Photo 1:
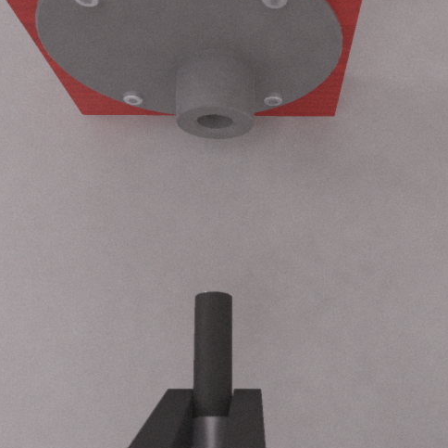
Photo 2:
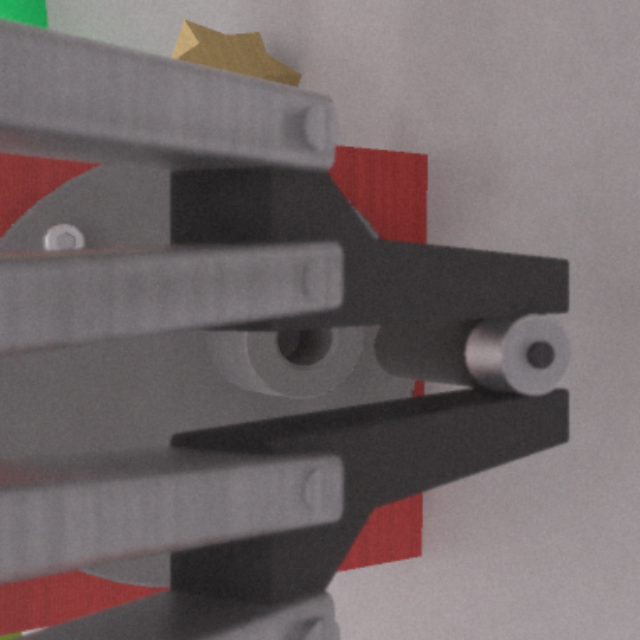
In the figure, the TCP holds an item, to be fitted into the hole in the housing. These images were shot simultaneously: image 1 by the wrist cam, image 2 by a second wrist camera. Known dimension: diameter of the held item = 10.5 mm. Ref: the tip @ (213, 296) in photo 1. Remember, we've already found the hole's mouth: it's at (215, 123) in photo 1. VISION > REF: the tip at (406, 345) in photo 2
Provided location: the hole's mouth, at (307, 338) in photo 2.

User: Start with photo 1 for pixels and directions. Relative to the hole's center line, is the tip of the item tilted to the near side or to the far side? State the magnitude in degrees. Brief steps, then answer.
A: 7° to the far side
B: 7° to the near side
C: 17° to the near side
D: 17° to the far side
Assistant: If it were straight, the item would be seen about 81° from end-on
It's seen about 74° from end-on
Its back end leans 81 - 74 = 7° to the near side, so its tip points to the far side
=> A

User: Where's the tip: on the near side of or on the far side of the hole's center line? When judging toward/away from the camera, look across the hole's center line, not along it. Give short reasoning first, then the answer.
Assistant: Photo 1: tip at (213, 296), hole at (215, 123)
Photo 2: tip at (406, 345), hole at (307, 338)
Let g be the gap along the axis, d the offset away from photo 1's camera, and s the offset to the right in photo 1
s ≈ 0.5 mm
In photo 1 it looks 46.7 mm out along the axis: 0.91 g + 0.41 d = 46.7
In photo 2 it looks 14.6 mm out along the axis: 0.42 g + 0.91 d - 0.02 s = 14.6
Solving: g = 55.7 mm, d = -9.6 mm
=> near side
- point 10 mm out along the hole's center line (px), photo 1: (214, 154)
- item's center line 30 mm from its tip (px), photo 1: (212, 404)
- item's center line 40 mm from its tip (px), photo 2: (523, 353)
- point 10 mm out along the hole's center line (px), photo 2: (330, 340)
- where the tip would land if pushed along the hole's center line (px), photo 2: (258, 332)
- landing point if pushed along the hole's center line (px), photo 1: (217, 109)
